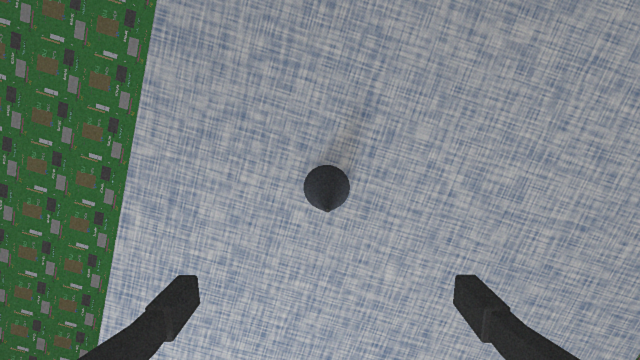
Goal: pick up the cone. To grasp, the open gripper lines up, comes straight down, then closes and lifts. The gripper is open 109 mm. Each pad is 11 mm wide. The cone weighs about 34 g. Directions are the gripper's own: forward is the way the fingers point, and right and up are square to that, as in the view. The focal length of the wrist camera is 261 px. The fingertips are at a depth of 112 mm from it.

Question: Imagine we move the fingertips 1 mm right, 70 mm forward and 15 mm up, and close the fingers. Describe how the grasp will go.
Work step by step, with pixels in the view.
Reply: Open fingertips: (246, 209) and (406, 208)
Their height above the table: 66 mm
Way in: clear.
The fingers overlap it by 5 mm from their tips.
Width at the pads: 5 mm
Once gripped, the pads press on it about 15° from head-on.
Weight: about 34 g
Center of mass: (326, 192), 0 mm horizontally from the middle of where it's gripped
The pads can hold that.
Answer: It's held firmly, and lifts cleanly.
